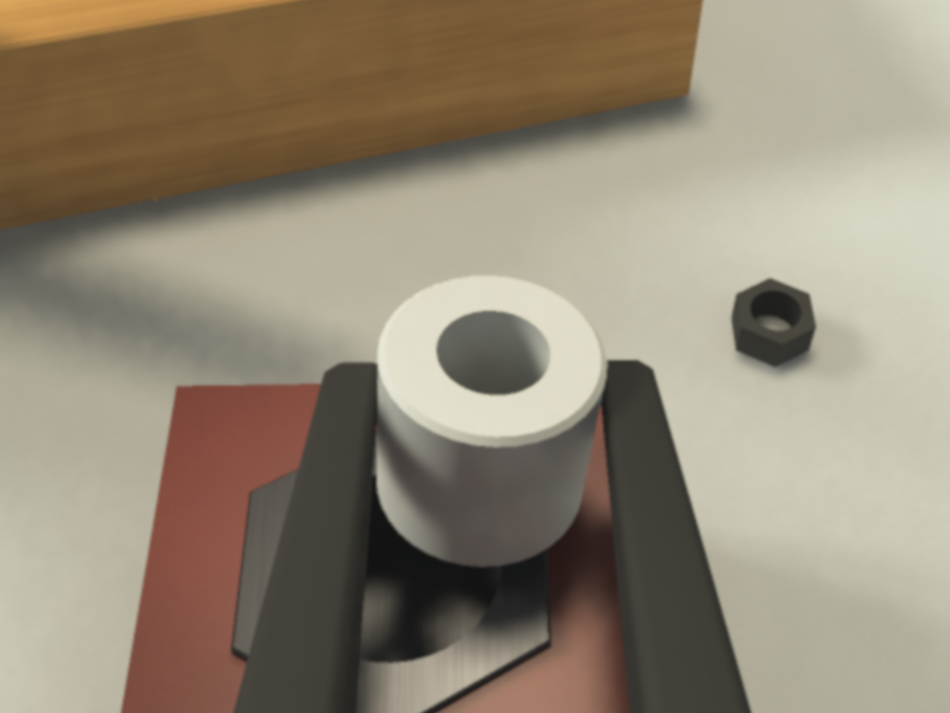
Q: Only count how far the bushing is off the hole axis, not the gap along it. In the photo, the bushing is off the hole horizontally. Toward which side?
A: The right side

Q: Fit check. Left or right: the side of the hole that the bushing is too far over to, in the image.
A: Right

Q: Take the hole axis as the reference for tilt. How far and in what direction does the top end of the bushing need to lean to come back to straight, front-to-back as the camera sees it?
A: 4° toward the camera

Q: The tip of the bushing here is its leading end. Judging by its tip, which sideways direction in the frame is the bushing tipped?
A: Left

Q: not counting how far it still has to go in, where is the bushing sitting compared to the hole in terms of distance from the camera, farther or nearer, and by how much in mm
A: farther, 9 mm

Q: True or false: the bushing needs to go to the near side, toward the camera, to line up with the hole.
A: True

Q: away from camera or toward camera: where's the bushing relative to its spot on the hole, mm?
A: away from camera, 9 mm
